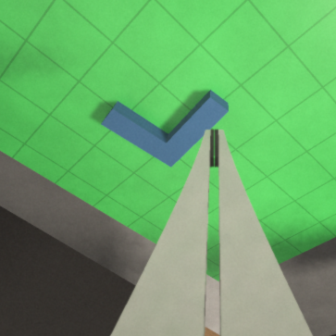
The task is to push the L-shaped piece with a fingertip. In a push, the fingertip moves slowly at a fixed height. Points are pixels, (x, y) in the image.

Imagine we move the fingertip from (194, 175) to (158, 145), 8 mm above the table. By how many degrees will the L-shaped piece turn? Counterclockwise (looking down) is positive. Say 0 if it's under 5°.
-24
